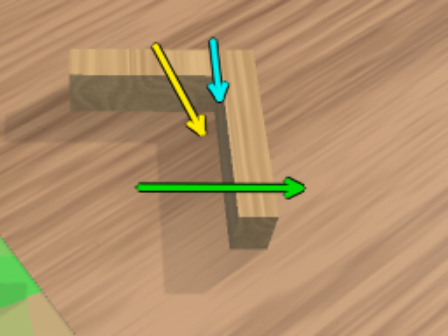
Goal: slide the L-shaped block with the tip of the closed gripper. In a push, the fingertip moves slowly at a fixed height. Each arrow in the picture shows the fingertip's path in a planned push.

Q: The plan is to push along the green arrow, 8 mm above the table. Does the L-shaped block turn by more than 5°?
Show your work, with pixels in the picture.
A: The push goes from (139, 187) to (301, 188).
In the picture, it goes mostly right.
The center of mass is at (197, 116). Projected to the push's height, it's at (196, 123).
The push's line passes below the center of mass.
Pushing right, below the center of mass, turns it counterclockwise.
Answer: Yes.
